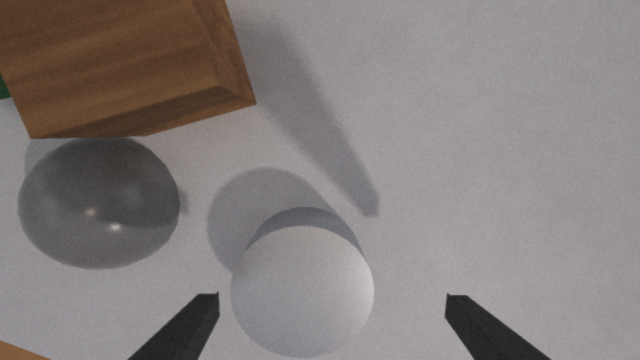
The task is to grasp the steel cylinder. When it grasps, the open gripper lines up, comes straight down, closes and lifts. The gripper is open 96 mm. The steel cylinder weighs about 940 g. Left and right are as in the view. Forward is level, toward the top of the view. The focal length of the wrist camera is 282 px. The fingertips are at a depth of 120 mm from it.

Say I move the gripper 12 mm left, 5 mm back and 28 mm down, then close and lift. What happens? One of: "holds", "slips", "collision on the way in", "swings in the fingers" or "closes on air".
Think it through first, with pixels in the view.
Open fingertips: (213, 280) and (397, 282)
Their height above the table: 19 mm
Way in: clear.
The fingers overlap it by 14 mm from their tips.
Width at the pads: 67 mm
Once gripped, the pads press on it head-on.
Weight: about 940 g
Center of mass: (303, 277), 1 mm horizontally from the middle of where it's gripped
The pads can hold that.
Answer: holds
